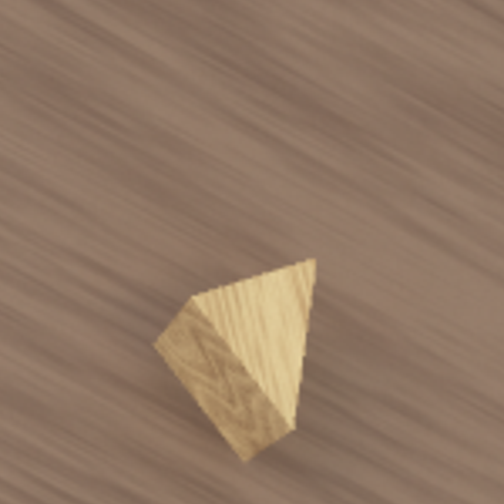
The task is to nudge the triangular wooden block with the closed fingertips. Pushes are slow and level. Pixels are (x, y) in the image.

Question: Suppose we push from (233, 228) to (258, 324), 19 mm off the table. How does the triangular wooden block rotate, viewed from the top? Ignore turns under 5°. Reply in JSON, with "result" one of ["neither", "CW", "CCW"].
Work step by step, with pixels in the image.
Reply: In the image, it goes mostly down.
The center of mass is at (242, 352).
The push's line passes right of the center of mass.
Pushing down, right of the center of mass, turns it clockwise.
Answer: {"result": "CW"}
